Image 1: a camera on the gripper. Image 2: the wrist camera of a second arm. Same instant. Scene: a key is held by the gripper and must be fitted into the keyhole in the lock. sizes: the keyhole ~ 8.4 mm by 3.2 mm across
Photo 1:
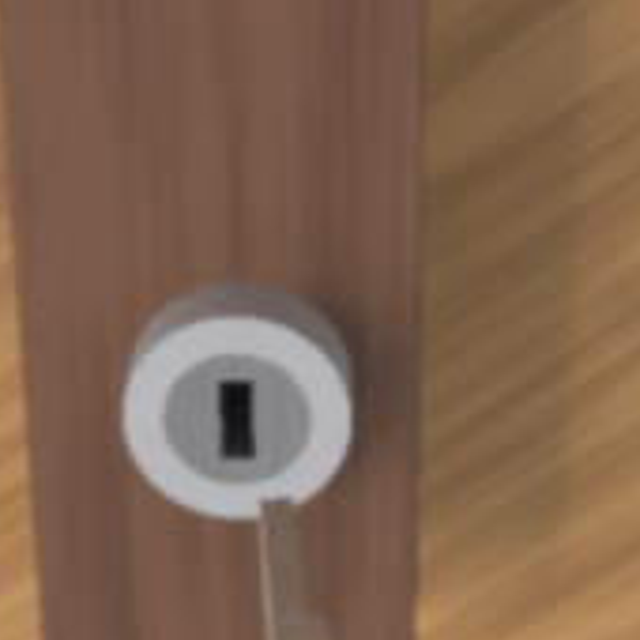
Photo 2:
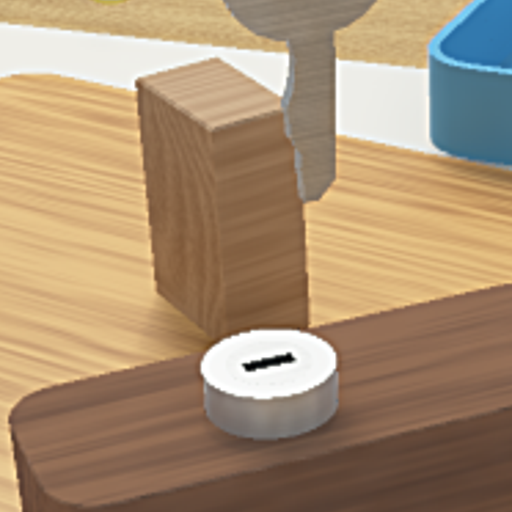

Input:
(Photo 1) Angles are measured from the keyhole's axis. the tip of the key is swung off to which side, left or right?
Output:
left

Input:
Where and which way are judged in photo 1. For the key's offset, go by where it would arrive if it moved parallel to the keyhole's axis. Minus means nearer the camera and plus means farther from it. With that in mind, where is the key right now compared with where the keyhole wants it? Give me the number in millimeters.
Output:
-6.8 mm

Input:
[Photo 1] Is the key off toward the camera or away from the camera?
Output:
toward the camera

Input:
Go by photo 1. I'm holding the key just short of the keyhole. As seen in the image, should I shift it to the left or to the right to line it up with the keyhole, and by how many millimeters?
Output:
To the left, 4.0 mm
